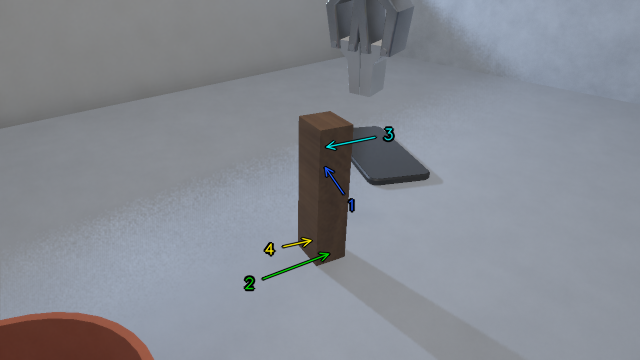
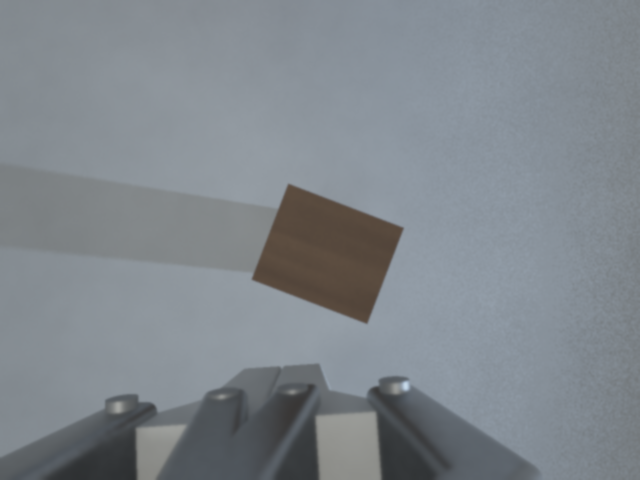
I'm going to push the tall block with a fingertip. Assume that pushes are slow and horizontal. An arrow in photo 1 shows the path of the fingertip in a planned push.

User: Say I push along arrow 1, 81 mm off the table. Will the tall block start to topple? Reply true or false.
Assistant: true
